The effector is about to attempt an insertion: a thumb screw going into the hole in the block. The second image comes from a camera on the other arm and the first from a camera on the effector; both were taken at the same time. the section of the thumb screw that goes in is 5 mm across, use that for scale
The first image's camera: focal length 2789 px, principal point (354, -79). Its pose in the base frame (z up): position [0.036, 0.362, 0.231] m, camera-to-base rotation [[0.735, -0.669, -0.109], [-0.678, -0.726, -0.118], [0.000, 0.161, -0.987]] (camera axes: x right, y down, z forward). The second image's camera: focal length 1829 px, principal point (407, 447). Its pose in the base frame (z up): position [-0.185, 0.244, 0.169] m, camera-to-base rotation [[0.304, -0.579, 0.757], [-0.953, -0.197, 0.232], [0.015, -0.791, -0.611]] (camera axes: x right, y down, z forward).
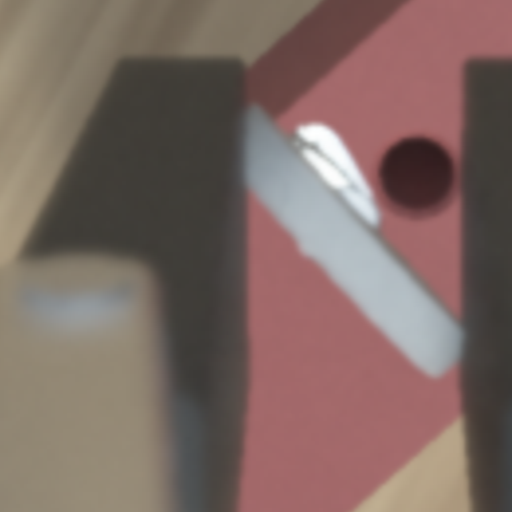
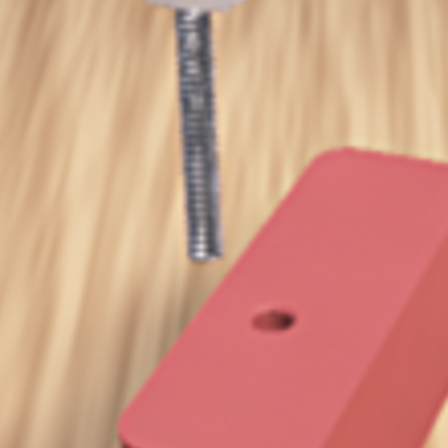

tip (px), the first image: (310, 162)
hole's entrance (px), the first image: (416, 175)
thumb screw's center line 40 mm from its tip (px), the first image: (346, 243)
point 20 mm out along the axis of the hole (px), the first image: (423, 250)
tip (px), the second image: (205, 256)
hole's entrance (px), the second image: (272, 318)
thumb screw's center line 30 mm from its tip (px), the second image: (193, 29)
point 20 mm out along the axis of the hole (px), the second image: (267, 186)
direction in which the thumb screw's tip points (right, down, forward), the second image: [0.00, 0.87, 0.49]
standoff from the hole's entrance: 10 mm
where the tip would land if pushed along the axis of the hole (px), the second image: (209, 320)
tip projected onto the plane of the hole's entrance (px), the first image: (312, 128)

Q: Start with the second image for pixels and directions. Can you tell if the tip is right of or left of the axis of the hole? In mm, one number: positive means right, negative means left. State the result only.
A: -8

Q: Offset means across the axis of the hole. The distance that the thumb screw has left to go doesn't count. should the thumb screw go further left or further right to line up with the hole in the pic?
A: further right

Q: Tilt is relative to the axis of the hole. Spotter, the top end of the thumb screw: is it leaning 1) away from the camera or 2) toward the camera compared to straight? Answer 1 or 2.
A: 1

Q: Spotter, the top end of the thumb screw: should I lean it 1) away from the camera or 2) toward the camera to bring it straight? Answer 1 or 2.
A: 2

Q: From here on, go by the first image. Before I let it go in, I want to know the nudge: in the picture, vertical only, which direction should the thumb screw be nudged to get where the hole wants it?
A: Down
